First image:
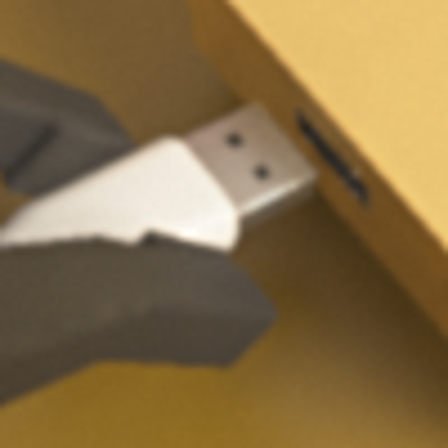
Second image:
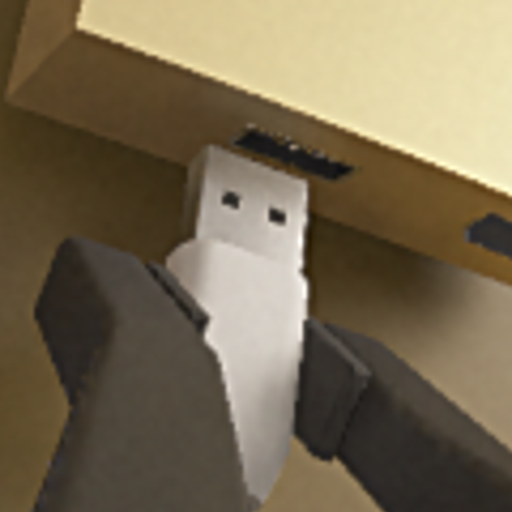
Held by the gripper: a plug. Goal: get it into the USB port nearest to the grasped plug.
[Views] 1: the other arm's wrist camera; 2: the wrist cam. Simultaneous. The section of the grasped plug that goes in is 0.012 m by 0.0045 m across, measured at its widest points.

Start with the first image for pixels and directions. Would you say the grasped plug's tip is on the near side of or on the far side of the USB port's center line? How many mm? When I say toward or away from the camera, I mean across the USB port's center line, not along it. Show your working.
The first image: tip at x=285, y=148, USB port at x=333, y=158
The second image: tip at x=249, y=171, USB port at x=294, y=155
Let g be the gap along the axis, d the offset away from the first image's camera, and s the offset downward in the first image
s ≈ -4.1 mm
In the first image it looks 3.9 mm out along the axis: 0.96 g + 0.28 d = 3.9
In the second image it looks -4.3 mm across the axis (right is positive): -0.75 d + 0.66 s = -4.3
Solving: g = 3.4 mm, d = 2.1 mm
Answer: far side, 2.1 mm
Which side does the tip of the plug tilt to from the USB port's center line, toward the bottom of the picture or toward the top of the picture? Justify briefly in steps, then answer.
Tip at x=285, y=148
20 mm back along its center line: x=141, y=220
If it were straight, that would be at x=143, y=240
The difference has a component of 17.9 px toward the top of the picture
At about 8.9 px/mm, that's 17.9 / 8.9 = 2.0 mm
Its tail end leans asin(2.0 / 20) = 6° that way, so its tip points toward the bottom of the picture
Answer: down
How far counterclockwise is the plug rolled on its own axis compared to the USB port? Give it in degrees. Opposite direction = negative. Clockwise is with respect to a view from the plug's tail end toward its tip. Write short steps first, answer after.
Across its tip, its midline runs from x=255, y=112 to x=316, y=184
Matched to the USB port, that would run from x=255, y=112 to x=316, y=184
So it's rolled about 0°
Answer: 0
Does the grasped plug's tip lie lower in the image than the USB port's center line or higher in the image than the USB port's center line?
higher
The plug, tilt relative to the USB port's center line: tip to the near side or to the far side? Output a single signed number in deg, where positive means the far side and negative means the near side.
10
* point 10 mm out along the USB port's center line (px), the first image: x=263, y=204
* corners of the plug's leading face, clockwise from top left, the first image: x=257, y=100, x=318, y=172, x=313, y=195, x=253, y=124
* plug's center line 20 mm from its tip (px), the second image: x=229, y=340
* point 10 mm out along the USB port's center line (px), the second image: x=277, y=243
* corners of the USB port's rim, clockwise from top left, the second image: x=232, y=143, x=252, y=129, x=355, y=168, x=333, y=181
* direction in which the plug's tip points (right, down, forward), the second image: [0.20, -0.88, 0.44]
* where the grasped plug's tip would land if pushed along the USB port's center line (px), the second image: x=255, y=142
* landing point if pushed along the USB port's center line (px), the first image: x=309, y=132
